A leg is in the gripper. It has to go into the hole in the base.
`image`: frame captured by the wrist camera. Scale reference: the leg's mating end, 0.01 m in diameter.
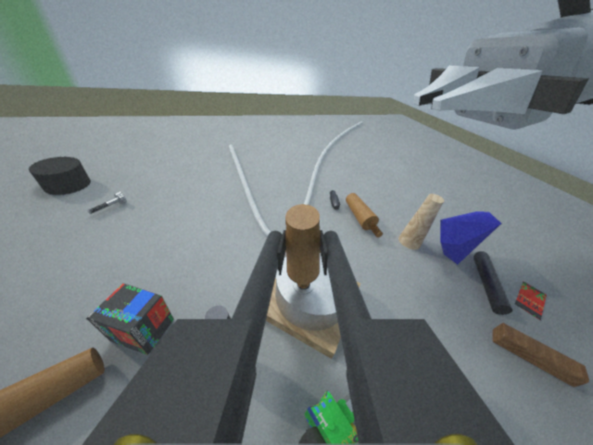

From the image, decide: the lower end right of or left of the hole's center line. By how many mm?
0.2 mm left
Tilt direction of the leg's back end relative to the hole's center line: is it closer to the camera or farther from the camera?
Closer
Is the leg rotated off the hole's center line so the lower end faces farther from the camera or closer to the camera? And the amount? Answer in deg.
9 deg farther
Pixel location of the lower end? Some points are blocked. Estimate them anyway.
(303, 283)
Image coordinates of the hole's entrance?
(303, 283)
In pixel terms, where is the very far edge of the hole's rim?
(304, 278)
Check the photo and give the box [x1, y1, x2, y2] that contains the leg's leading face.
[297, 277, 309, 288]
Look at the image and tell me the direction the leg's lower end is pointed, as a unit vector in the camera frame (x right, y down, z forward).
[0.00, 0.64, 0.76]
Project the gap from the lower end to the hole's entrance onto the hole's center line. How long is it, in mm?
1.0 mm
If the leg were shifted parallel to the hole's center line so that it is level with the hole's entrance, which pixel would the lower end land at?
(303, 283)
